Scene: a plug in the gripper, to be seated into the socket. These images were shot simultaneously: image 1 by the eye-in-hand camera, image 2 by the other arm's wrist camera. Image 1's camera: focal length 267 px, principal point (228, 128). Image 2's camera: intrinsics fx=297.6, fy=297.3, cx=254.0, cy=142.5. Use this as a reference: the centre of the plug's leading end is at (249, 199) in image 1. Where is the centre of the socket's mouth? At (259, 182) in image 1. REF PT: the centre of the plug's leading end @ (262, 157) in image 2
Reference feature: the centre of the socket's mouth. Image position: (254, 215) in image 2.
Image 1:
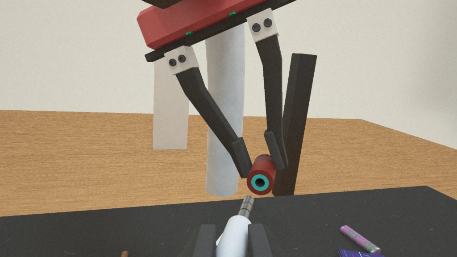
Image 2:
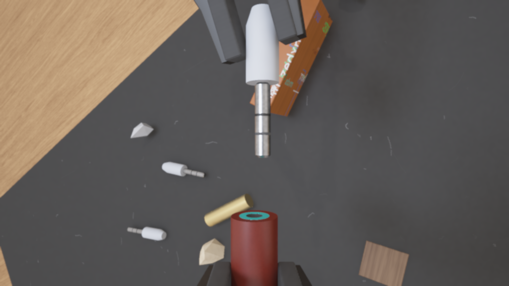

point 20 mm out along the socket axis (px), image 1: (255, 196)
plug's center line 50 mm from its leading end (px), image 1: (230, 253)
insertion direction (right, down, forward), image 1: [0.24, -0.22, 0.95]
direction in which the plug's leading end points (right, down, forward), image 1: [0.24, -0.22, 0.95]
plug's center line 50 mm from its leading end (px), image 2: (262, 33)
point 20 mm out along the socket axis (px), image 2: (254, 166)
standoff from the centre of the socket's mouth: 23.8 mm
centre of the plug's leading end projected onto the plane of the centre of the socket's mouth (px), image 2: (263, 216)
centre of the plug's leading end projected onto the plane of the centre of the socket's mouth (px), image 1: (254, 183)

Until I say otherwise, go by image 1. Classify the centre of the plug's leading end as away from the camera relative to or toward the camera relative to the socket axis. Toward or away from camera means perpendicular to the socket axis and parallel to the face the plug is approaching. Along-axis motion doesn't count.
away

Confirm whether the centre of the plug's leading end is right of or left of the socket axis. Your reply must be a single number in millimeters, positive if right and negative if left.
-3.2
